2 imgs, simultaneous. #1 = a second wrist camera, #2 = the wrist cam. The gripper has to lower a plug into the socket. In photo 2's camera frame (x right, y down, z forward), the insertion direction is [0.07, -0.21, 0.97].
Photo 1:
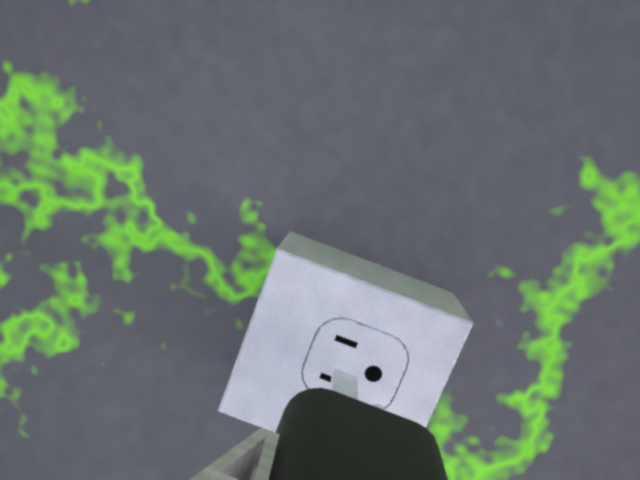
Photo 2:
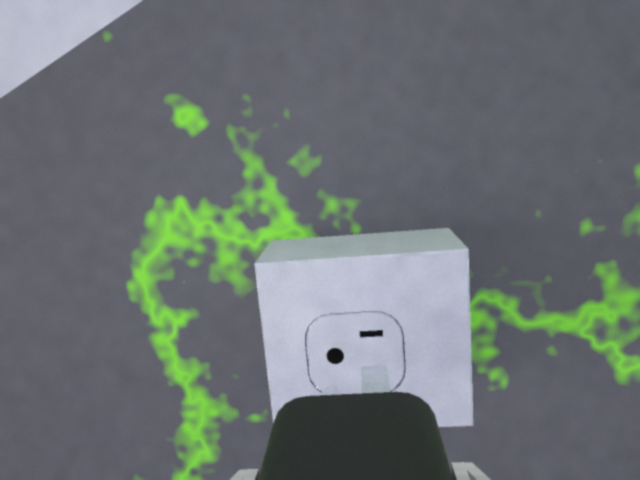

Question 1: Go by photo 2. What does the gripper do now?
It's lined up and straight, so guide it straight in.

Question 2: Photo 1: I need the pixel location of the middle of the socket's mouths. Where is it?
(354,366)

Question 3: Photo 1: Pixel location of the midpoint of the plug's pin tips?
(354,403)

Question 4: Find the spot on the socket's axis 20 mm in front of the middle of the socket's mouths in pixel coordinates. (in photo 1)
(354,399)

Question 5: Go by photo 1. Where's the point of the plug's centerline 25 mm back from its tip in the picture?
(354,463)

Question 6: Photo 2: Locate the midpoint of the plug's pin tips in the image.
(355,392)

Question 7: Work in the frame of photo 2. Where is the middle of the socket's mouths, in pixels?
(355,355)

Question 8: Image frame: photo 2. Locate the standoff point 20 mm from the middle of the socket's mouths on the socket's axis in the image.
(355,389)

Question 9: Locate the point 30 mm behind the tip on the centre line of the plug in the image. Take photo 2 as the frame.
(355,471)

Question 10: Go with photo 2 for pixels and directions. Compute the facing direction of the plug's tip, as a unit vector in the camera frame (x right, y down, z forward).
[0.06, -0.21, 0.97]

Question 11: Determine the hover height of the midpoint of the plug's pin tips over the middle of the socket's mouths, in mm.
21.7 mm

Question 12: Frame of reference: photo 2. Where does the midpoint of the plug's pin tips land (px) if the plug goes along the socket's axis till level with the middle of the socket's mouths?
(355,354)

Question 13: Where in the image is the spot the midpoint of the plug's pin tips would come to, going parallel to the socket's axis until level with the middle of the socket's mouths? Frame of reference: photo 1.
(354,367)
